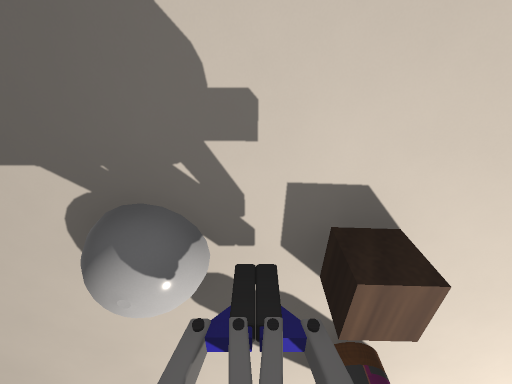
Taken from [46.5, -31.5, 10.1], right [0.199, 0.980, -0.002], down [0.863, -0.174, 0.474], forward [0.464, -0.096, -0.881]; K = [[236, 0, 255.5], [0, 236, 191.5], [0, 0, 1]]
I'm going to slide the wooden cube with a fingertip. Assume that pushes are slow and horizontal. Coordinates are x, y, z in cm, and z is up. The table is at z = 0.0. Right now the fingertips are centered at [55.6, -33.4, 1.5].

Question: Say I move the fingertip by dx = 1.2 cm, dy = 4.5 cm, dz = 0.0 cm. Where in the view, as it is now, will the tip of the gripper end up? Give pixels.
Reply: [347, 275]

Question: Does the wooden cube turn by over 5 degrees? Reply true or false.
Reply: false
